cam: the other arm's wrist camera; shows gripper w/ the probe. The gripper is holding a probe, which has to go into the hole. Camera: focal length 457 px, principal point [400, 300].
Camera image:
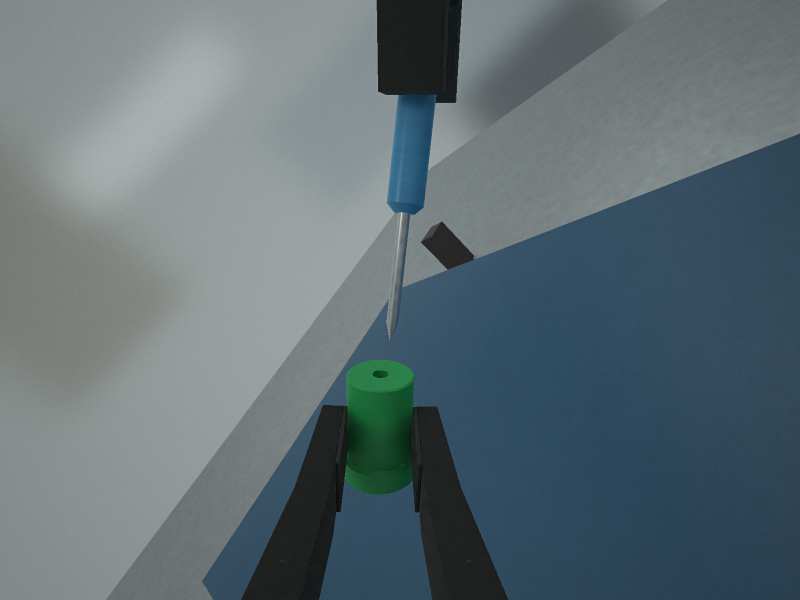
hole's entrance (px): [380, 374]
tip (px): [390, 340]
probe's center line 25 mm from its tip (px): [401, 239]
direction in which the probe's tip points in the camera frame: [-0.11, 0.99, 0.08]
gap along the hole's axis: 10.2 mm
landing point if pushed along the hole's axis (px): [389, 377]
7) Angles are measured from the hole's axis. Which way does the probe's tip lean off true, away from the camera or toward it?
Toward
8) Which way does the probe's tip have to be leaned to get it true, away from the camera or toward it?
Away
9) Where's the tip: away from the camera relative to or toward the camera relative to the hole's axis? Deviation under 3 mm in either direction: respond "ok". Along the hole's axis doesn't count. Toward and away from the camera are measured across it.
ok
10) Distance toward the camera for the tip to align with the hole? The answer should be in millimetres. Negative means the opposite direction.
-1.7
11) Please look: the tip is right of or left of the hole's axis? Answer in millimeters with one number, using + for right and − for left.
+2.4
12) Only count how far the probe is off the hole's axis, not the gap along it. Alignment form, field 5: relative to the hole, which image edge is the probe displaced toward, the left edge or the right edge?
Right edge
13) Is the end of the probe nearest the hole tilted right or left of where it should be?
left
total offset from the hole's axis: 2.9 mm
